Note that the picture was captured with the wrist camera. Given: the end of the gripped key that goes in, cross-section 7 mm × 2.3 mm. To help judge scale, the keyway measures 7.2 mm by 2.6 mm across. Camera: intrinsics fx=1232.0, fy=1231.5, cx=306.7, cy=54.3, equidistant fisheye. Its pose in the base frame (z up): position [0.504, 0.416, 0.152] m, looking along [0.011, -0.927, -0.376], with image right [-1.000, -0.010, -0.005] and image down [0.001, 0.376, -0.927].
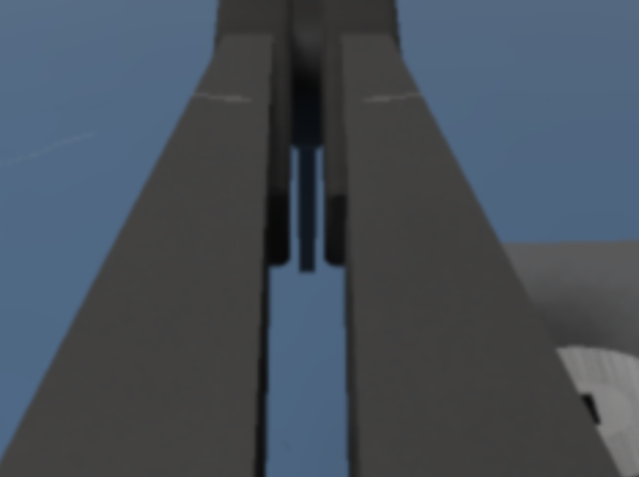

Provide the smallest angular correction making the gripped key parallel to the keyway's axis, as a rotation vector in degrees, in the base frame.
[16, 0, 0]

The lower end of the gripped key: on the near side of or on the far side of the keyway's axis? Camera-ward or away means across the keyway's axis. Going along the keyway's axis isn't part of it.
Far side

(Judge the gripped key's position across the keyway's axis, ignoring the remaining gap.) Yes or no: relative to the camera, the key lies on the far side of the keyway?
Yes

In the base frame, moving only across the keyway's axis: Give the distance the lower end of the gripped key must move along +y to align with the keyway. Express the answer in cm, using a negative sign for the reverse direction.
0.91

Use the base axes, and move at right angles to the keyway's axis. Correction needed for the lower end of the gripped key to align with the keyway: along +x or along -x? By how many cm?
-x, 3.96 cm

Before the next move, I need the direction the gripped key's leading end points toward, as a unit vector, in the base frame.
[0.01, -0.28, -0.96]

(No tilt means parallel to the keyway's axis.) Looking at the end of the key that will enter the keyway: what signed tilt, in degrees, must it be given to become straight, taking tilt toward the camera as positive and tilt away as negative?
16°

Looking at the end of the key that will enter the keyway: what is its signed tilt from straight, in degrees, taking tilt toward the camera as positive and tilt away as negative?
-16°

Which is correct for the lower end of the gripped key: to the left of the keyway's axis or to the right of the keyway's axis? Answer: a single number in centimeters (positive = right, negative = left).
-4.04

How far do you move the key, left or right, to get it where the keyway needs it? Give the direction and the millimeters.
40.4 mm right

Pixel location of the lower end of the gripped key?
(307, 267)

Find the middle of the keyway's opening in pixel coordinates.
(588, 409)

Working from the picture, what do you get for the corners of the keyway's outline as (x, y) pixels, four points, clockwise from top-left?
(575, 394), (592, 393), (601, 424), (583, 425)

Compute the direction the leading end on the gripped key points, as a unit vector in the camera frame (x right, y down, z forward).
[0.00, 0.78, 0.62]

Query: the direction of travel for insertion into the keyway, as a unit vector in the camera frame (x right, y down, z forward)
[0.01, 0.93, 0.38]

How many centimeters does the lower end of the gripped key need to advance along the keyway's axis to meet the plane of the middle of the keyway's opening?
1.87 cm

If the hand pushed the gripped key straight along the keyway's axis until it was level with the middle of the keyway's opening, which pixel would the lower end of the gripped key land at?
(307, 375)
